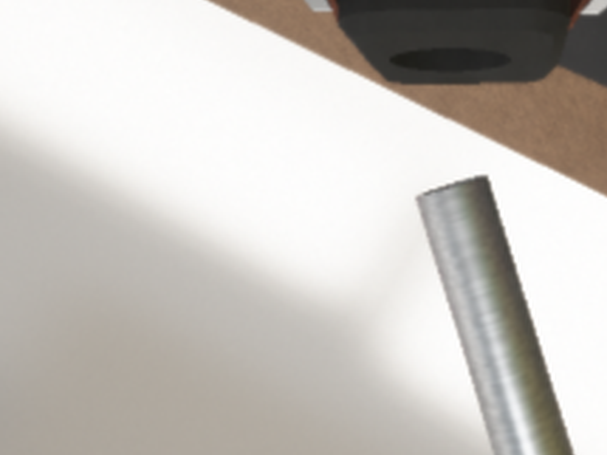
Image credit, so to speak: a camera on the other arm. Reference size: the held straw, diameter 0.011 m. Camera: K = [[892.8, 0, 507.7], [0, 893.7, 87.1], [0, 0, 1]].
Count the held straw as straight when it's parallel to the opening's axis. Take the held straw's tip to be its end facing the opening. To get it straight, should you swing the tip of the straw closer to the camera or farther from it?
farther

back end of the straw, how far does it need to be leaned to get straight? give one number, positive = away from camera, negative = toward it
-6.9°

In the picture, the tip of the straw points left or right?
left
